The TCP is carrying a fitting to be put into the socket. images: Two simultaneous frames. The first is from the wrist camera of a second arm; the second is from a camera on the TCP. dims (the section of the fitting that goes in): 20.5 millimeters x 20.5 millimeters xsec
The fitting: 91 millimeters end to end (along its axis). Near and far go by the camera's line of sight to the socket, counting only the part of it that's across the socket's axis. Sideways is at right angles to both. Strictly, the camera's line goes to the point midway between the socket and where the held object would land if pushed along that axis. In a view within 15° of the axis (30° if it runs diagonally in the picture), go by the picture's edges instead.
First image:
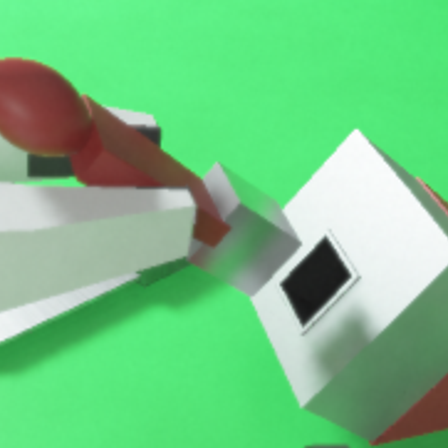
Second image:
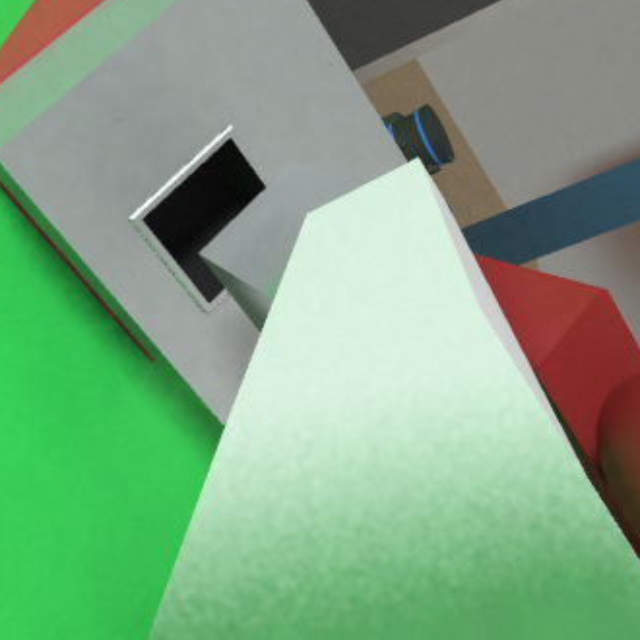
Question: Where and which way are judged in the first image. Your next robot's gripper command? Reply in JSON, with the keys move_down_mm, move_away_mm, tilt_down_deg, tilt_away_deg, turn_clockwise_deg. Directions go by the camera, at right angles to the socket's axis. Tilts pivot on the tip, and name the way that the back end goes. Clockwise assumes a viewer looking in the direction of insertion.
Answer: {"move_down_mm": 0.0, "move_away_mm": 0.0, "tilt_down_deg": 0, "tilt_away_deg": 0, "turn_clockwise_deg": 0}
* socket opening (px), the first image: (314, 280)
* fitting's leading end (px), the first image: (267, 249)
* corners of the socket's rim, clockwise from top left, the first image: (326, 233), (353, 276), (302, 328), (279, 283)
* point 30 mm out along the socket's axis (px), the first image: (242, 234)
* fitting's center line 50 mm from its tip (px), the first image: (126, 162)
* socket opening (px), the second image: (219, 220)
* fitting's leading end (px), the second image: (279, 251)
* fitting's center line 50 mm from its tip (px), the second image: (521, 376)
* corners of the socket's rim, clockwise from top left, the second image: (141, 219), (230, 137), (291, 222), (209, 303)
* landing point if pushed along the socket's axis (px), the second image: (219, 220)
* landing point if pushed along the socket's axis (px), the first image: (314, 280)
